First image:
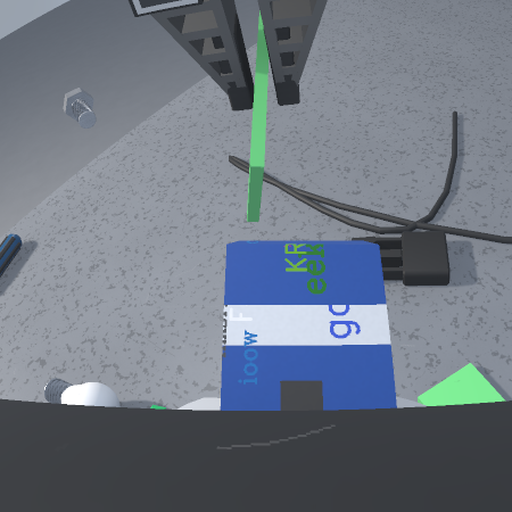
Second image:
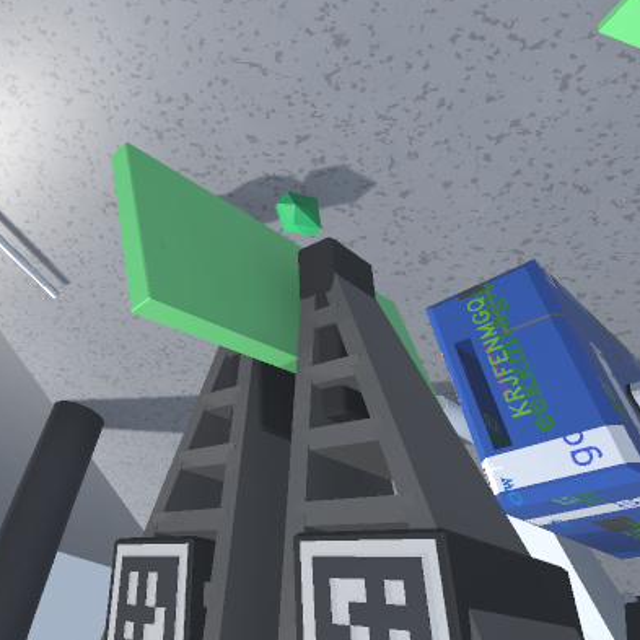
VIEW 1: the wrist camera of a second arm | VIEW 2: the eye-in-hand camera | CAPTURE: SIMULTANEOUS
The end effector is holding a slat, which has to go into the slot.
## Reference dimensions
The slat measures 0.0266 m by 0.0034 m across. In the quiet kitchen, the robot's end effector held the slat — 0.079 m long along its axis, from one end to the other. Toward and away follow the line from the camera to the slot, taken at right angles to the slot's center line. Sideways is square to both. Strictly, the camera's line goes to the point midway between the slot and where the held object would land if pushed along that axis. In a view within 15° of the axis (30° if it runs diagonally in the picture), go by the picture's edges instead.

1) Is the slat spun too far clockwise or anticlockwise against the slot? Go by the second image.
anticlockwise
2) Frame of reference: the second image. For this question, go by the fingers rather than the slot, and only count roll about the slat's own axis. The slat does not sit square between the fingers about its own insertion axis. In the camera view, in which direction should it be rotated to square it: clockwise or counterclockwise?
Clockwise
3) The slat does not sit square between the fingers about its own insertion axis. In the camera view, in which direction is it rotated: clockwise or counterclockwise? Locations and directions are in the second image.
Counterclockwise
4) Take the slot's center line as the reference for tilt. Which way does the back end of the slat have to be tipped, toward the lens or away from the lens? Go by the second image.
Away from the lens
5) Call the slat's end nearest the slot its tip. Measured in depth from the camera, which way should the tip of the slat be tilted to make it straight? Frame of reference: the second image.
Toward the camera
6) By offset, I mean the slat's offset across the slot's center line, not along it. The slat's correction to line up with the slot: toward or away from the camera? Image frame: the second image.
Toward
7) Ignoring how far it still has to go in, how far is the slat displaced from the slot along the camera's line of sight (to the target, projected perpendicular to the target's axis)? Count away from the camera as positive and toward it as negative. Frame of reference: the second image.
+0.7 mm
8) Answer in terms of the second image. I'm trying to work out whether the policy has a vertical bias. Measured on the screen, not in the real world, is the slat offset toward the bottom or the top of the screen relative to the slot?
Bottom
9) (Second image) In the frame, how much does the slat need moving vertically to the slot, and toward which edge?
2.1 mm, toward the top edge
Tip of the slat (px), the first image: (254, 196)
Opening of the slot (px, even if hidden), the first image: (262, 295)
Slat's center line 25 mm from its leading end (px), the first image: (258, 122)
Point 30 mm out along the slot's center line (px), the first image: (262, 191)
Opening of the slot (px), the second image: (481, 390)
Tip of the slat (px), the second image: (411, 359)
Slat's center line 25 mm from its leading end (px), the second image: (349, 328)
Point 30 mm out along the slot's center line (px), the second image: (414, 349)
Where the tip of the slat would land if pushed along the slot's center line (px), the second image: (473, 396)
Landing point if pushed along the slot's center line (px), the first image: (253, 293)
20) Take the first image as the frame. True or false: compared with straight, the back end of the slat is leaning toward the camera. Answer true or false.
true
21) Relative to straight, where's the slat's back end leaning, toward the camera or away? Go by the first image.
It's leaning toward the camera.
